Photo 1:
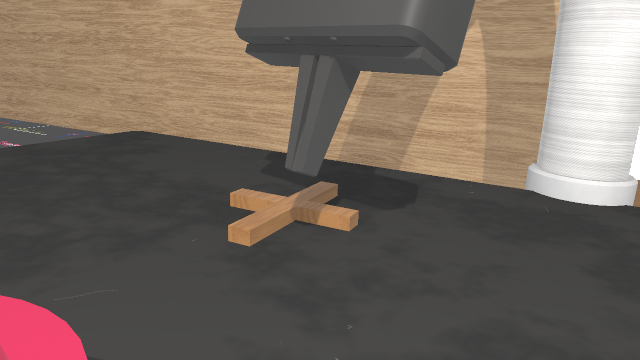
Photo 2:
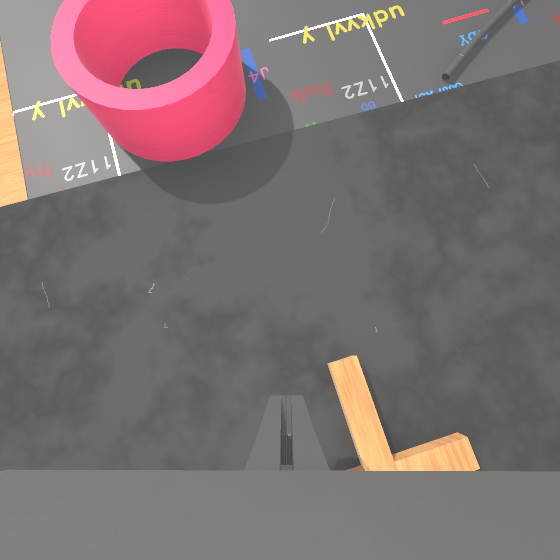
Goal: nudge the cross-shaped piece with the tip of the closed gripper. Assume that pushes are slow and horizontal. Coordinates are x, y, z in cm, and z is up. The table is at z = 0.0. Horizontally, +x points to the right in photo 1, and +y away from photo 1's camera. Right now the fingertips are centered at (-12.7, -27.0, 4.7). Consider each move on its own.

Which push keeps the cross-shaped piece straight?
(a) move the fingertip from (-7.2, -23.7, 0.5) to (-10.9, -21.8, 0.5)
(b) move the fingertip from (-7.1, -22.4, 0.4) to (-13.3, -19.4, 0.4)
(a)
